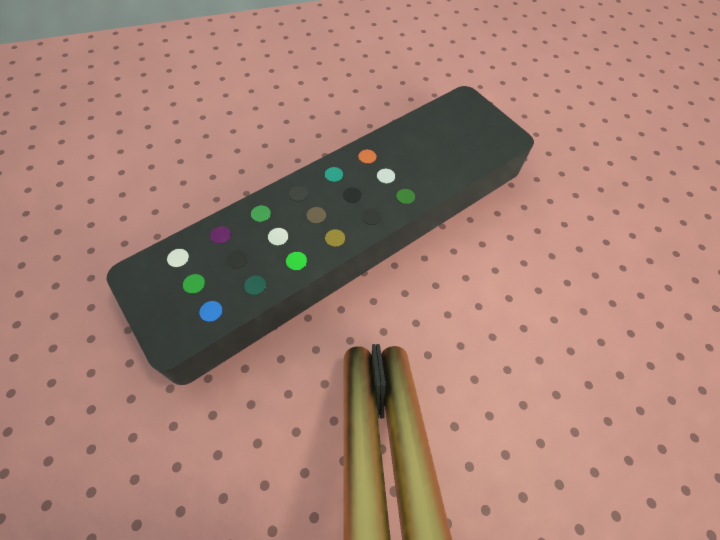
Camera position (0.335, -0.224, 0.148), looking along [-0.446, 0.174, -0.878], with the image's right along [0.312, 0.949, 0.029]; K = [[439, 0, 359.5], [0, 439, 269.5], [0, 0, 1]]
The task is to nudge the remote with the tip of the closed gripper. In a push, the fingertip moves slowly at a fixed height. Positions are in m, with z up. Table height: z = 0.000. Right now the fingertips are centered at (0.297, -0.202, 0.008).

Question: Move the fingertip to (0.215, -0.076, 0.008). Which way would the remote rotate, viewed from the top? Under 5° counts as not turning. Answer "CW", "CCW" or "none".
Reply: none

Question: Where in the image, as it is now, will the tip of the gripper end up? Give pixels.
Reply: (573, 112)
